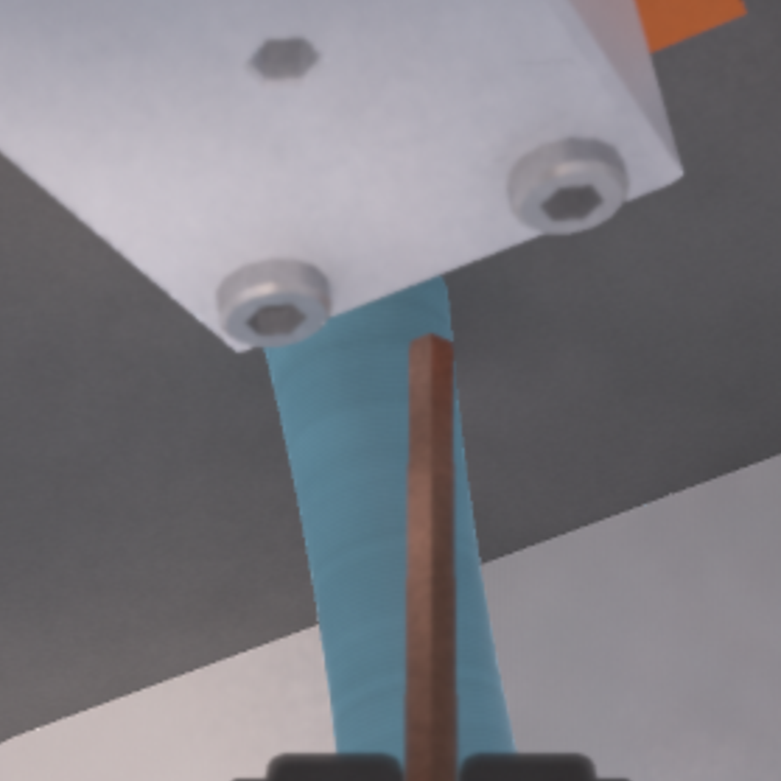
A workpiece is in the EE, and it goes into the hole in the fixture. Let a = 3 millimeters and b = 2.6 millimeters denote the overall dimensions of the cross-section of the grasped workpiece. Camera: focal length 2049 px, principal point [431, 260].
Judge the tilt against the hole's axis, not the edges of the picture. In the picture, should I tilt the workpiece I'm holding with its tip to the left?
Yes
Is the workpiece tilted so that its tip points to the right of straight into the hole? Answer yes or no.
yes
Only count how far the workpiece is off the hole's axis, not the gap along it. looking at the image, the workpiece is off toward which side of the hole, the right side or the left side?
the right side
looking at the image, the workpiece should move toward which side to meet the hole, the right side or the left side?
the left side
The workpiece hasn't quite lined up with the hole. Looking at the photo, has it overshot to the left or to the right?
It has overshot to the right.
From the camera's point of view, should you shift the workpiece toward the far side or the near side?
The near side
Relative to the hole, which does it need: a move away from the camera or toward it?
toward
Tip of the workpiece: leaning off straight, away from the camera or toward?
Away
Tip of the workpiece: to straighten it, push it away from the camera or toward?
Toward
